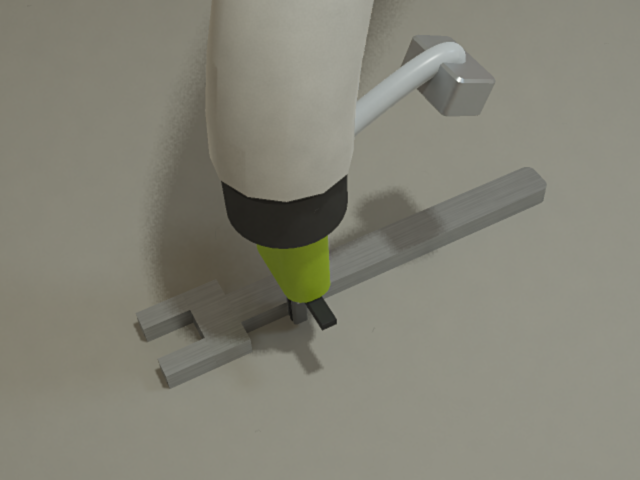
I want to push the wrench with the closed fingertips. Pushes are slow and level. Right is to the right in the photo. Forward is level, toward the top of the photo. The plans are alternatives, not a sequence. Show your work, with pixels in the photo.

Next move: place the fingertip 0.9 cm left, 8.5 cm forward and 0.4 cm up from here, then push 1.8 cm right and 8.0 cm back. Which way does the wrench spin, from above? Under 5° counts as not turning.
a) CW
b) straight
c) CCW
Center of mass: (339, 269)
Path: (286, 213) to (311, 307)
Looking along the push, its line passes 2.5 cm right of the center of mass.
Pushing on the right turns it counterclockwise.
Answer: c

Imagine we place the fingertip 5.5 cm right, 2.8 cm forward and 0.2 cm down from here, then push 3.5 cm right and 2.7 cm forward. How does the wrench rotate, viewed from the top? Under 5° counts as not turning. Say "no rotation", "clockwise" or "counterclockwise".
Center of mass: (339, 269)
Path: (382, 281) to (432, 248)
Looking along the push, its line passes 2.4 cm right of the center of mass.
The fingertip meets that side 80° from head-on, so it slides along it, and the force ends up near the center of mass.
Answer: no rotation

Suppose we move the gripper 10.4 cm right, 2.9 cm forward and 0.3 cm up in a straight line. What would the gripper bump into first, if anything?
Path of the gripper's tip: (298, 316) to (457, 273)
Height above the table: 0.6 cm to 0.9 cm
Nothing is in the way.
Answer: Nothing
